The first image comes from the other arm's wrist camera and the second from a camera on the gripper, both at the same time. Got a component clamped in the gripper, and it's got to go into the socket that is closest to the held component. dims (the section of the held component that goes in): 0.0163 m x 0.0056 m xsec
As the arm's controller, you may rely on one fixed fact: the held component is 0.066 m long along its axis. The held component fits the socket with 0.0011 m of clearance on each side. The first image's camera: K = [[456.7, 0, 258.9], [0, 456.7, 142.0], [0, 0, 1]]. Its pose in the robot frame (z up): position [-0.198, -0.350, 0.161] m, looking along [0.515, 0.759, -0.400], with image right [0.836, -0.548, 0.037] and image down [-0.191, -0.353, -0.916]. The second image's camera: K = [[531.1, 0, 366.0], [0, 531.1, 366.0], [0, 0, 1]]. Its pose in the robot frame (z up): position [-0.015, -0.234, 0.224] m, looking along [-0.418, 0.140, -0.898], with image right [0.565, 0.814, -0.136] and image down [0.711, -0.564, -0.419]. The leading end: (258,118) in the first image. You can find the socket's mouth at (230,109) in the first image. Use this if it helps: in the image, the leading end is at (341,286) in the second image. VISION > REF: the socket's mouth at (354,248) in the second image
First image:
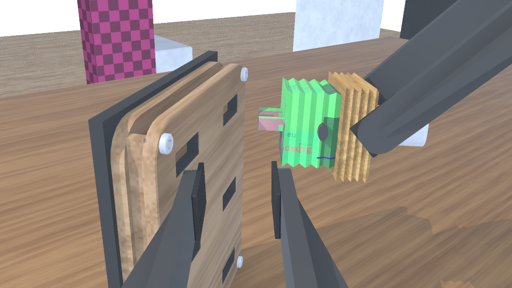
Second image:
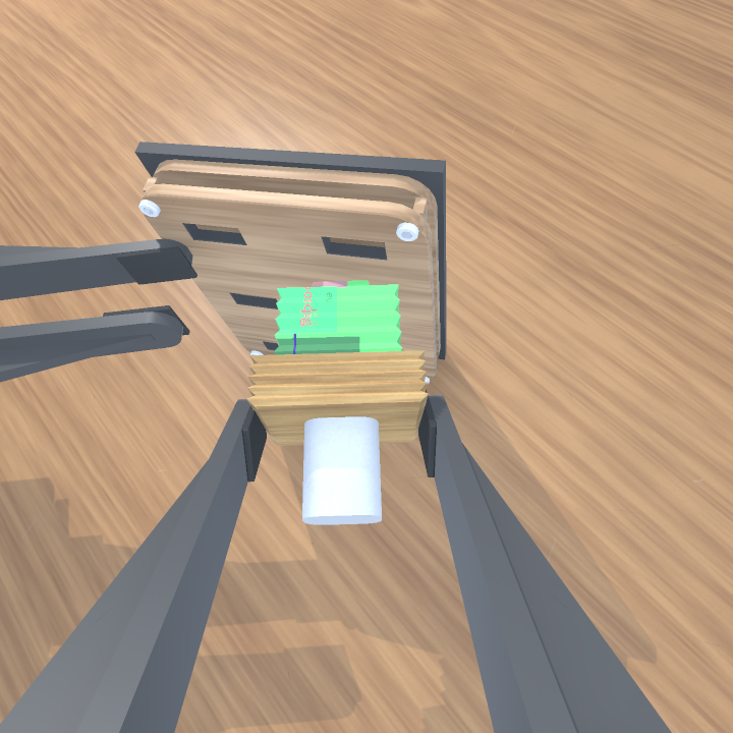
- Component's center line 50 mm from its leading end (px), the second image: (342,454)
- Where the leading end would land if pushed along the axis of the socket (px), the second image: (350,251)
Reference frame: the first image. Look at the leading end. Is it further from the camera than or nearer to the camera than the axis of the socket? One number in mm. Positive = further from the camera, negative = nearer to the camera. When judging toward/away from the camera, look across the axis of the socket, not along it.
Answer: -1
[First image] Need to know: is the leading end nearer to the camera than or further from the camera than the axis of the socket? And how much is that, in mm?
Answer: Nearer, 1 mm
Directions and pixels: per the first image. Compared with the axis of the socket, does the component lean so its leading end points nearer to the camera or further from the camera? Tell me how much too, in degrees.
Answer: Nearer, 13.6 degrees
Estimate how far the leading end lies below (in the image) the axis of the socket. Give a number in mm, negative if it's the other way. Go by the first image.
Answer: 2
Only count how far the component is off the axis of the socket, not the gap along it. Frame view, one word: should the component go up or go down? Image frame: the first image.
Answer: up
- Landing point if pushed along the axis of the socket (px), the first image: (229,114)
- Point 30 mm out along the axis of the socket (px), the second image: (329,337)
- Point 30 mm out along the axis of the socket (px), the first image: (302,118)
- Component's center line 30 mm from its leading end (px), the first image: (331,121)
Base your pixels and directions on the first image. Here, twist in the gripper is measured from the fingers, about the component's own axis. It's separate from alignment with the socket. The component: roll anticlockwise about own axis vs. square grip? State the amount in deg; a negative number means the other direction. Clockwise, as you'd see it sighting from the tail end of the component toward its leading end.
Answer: 1.4
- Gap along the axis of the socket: 12 mm
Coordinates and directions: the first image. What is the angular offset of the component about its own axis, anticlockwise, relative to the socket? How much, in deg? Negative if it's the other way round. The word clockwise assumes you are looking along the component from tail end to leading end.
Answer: -7.0
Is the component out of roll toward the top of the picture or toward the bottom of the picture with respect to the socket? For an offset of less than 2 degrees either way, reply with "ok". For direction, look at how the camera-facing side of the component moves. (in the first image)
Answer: Up
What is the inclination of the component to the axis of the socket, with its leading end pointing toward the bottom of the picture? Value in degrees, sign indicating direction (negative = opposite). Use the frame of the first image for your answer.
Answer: 4.1
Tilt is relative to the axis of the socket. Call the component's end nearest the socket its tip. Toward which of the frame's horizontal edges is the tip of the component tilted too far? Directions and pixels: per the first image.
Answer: Toward the bottom edge
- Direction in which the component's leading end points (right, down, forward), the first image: [-1.00, -0.05, -0.02]
